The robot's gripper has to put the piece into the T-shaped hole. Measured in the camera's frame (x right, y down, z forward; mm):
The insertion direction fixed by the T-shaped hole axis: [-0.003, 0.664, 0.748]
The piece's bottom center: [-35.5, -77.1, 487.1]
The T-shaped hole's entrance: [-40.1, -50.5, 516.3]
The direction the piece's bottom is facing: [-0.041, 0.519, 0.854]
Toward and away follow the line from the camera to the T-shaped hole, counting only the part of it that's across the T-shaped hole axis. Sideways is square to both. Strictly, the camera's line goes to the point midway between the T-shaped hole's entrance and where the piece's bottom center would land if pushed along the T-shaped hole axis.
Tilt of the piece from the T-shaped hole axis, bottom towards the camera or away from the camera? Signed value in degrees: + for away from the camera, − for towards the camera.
10

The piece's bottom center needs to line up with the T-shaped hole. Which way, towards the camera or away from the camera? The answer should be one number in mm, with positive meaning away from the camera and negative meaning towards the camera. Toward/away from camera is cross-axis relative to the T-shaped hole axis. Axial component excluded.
-0.1

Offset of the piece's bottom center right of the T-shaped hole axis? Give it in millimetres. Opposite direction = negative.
4.5

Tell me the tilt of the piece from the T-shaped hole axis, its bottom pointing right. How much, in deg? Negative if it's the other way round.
-1
